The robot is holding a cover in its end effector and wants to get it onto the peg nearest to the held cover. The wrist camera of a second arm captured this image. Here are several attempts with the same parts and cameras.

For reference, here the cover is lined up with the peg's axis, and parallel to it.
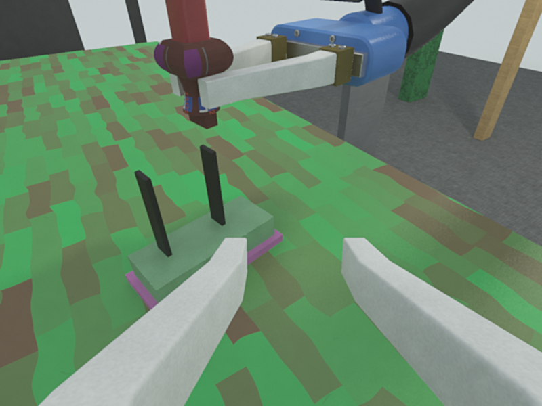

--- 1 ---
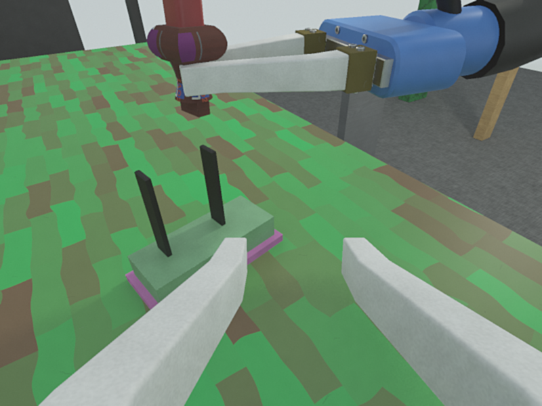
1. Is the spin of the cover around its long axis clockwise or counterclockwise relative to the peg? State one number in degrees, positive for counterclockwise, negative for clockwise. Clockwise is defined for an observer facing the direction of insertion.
+2
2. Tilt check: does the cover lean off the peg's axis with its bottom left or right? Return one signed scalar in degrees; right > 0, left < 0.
-2
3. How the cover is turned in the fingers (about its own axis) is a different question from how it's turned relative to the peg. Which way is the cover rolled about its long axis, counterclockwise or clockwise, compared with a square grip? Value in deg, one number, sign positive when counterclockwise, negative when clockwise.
+26
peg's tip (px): [207, 147]
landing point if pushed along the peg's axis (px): [201, 146]
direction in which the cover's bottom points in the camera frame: [-0.01, 0.83, 0.56]

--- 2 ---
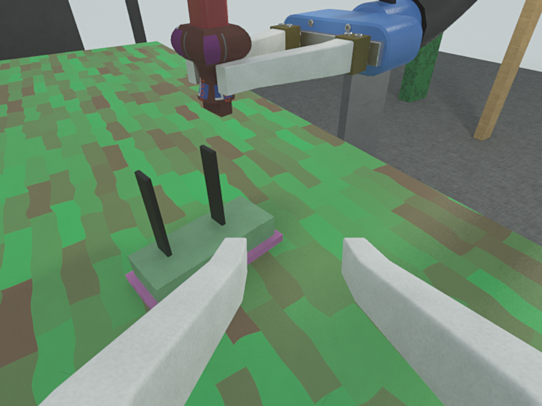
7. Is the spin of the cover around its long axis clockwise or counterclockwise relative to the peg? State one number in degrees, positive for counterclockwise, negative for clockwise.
0
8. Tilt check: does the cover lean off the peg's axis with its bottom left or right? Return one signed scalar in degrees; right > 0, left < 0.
-1
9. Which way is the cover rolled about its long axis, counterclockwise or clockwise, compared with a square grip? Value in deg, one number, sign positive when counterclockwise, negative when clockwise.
0
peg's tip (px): [207, 147]
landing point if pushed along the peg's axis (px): [221, 145]
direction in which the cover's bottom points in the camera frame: [-0.01, 0.78, 0.62]

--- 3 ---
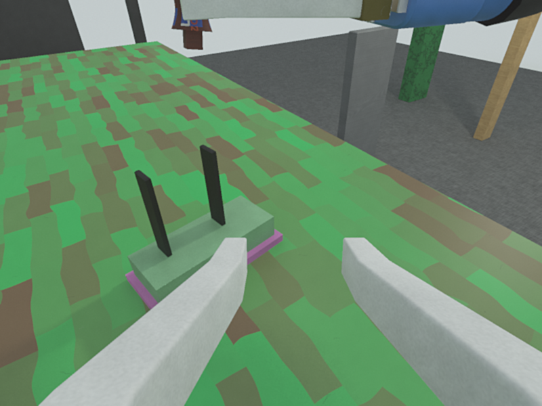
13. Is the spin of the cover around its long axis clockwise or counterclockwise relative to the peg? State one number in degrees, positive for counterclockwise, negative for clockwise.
-25
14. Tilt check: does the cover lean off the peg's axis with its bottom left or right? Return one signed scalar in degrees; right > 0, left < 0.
-7
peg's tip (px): [207, 147]
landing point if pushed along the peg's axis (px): [207, 144]
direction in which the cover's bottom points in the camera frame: [-0.06, 0.89, 0.45]

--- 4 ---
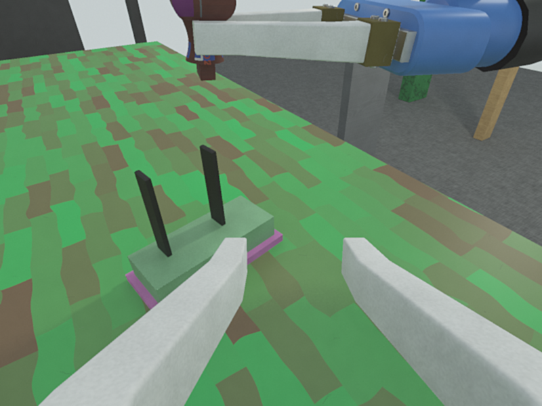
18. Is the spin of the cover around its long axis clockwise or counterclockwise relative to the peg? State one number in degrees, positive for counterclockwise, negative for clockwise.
-27
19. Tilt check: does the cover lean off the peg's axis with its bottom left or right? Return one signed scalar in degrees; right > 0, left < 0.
-4
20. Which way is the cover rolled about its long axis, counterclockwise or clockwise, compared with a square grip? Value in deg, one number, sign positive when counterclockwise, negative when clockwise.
-1
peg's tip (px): [207, 147]
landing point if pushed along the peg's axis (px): [215, 142]
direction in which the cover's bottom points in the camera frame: [-0.04, 0.81, 0.58]

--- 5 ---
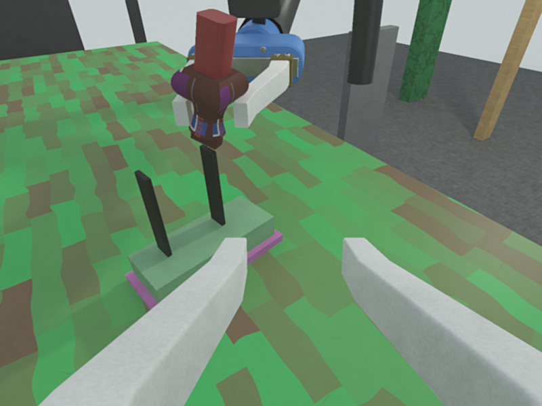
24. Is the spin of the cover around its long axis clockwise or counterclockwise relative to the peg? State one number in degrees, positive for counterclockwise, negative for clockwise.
+20
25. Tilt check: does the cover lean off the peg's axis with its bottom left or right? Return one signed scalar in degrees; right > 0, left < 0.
-11
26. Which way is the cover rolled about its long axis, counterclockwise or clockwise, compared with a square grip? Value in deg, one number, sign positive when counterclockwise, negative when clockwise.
-20
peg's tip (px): [207, 147]
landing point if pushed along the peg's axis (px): [207, 147]
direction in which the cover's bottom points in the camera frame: [-0.21, 0.70, 0.69]
